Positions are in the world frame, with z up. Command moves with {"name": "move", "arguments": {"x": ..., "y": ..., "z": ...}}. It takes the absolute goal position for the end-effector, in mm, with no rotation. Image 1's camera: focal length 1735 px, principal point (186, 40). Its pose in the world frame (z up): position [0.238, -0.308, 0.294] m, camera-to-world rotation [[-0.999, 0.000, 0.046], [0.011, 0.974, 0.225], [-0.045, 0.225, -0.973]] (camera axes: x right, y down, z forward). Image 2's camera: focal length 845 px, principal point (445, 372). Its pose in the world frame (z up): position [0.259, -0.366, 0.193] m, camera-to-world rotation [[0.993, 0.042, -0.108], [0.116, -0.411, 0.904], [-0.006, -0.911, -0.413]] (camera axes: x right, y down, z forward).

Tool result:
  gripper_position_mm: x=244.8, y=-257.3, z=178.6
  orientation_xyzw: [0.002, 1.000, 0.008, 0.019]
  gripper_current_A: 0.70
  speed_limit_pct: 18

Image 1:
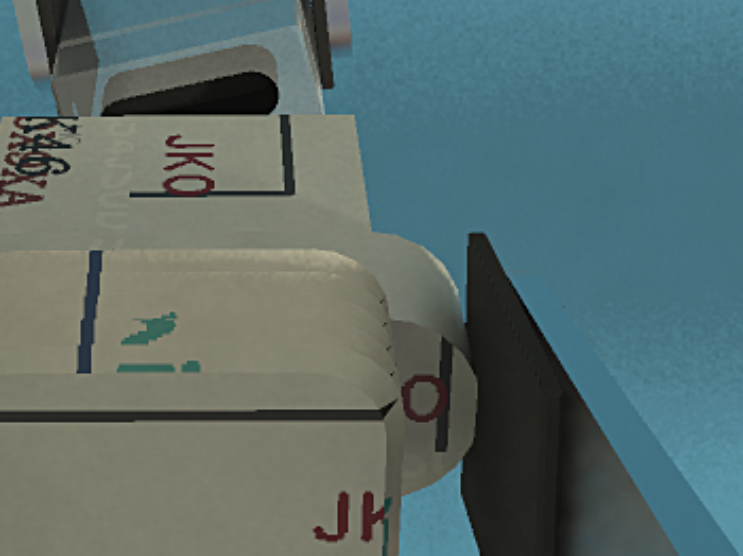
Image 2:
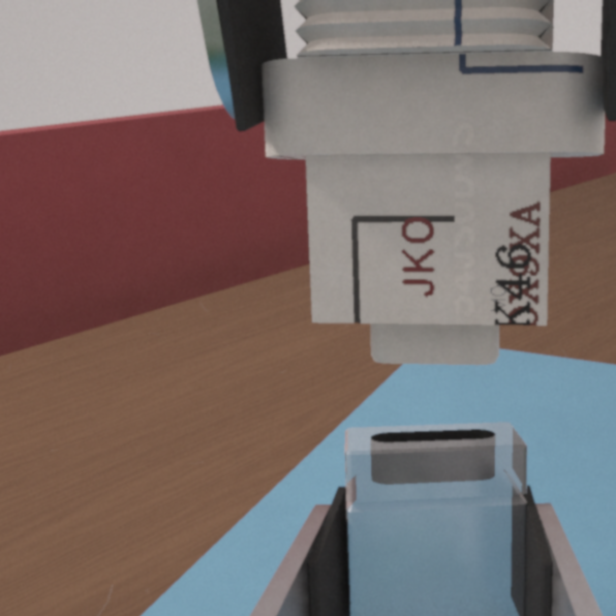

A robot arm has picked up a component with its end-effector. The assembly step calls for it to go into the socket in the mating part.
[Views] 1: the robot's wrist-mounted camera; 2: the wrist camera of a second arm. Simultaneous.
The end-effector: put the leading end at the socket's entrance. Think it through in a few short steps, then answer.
Now at x=244.8, y=-257.3, z=178.6
Move by x=-0.3, y=-0.5, z=-11.1
x: 244.8 - 0.3 = 244.5
y: -257.3 - 0.5 = -257.8
z: 178.6 - 11.1 = 167.5
=> {"name": "move", "arguments": {"x": 244.5, "y": -257.8, "z": 167.5}}
